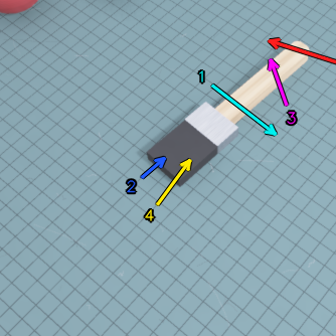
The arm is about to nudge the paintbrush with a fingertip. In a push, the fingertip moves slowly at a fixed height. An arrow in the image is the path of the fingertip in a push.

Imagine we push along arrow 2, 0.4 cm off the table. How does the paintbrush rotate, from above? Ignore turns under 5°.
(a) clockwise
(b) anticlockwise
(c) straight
c
